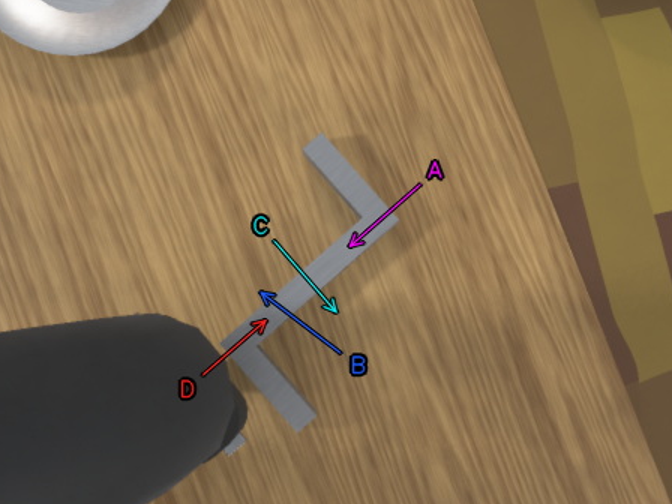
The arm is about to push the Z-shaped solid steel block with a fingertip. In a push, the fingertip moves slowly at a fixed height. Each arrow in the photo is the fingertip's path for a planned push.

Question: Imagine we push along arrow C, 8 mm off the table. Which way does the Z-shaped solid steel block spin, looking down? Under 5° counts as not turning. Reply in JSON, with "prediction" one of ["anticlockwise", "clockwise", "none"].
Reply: {"prediction": "none"}
